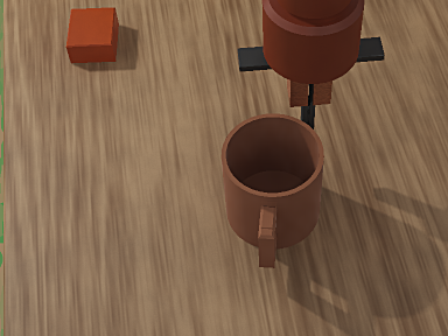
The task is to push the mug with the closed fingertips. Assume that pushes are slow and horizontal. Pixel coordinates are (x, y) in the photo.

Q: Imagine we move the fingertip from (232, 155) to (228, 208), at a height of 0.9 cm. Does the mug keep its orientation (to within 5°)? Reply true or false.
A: false

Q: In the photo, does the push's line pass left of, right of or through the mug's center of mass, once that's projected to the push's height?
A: Left of it

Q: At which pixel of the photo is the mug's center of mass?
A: (272, 192)
